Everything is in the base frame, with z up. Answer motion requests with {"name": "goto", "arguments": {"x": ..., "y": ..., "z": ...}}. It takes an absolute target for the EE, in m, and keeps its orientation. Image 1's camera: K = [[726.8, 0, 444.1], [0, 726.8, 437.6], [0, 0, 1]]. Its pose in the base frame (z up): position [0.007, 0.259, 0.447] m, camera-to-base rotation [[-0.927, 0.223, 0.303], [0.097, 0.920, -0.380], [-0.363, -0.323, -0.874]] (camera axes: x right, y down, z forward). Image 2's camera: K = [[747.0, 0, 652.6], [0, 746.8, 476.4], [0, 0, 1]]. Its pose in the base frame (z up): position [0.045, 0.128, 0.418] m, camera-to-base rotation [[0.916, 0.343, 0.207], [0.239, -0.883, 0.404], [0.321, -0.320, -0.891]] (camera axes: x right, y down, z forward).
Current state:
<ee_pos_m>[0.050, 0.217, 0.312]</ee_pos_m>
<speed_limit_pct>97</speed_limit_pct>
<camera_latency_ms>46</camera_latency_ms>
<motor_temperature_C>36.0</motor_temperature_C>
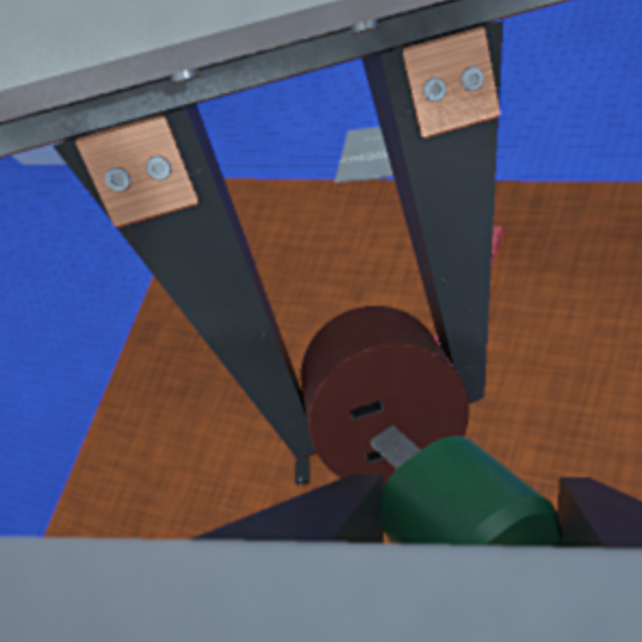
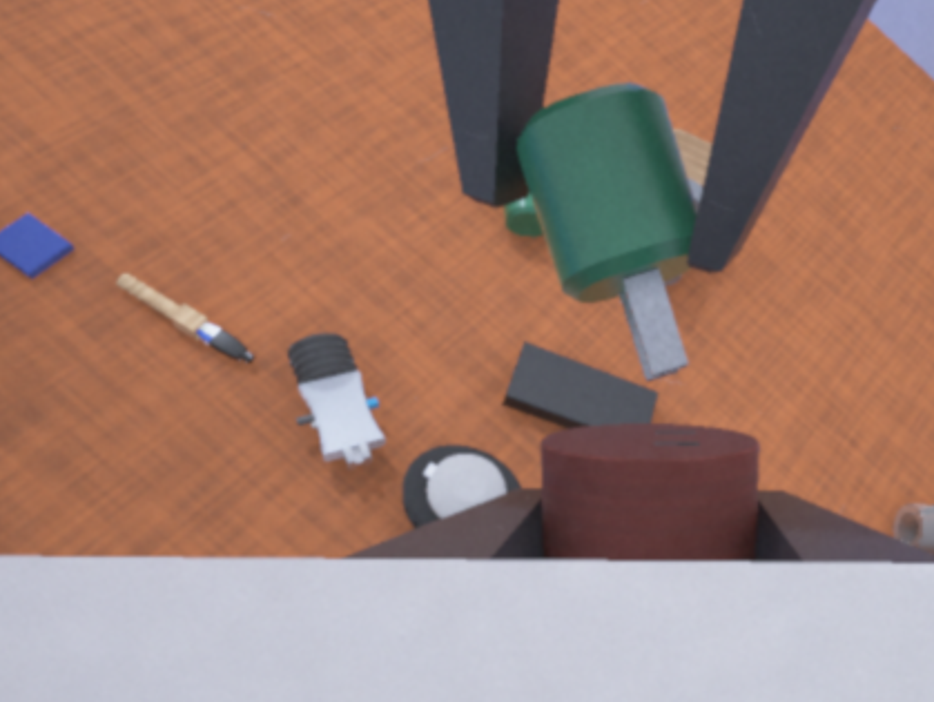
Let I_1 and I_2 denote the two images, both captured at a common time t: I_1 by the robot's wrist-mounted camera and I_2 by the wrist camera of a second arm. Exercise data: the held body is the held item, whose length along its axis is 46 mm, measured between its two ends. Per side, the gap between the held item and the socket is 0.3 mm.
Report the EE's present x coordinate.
0.050 m

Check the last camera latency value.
46 ms
